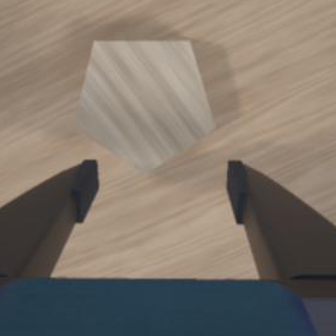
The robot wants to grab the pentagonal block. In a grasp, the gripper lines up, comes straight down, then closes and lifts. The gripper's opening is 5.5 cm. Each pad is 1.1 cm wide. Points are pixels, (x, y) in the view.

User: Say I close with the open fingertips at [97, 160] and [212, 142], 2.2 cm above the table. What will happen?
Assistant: It slips out as the fingers close.
